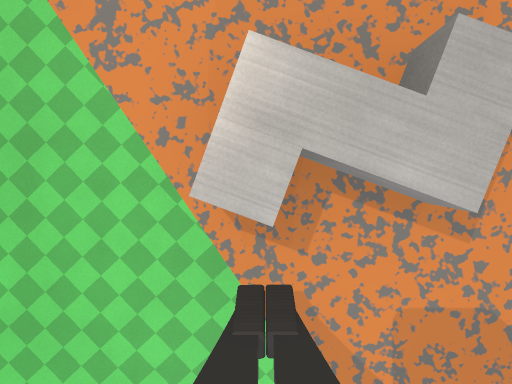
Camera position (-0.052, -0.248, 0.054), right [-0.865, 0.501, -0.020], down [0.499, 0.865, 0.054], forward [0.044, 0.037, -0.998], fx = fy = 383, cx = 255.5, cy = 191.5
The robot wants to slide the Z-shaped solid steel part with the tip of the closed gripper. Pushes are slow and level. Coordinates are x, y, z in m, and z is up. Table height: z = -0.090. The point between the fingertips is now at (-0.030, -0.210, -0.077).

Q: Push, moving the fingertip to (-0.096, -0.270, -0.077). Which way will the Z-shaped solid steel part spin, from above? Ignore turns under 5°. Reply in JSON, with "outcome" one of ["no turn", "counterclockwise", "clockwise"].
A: {"outcome": "clockwise"}

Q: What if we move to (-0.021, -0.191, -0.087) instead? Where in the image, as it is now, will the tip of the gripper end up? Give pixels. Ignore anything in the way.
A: (268, 341)

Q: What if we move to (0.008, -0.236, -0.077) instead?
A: (133, 284)

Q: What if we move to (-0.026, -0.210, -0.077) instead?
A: (253, 302)
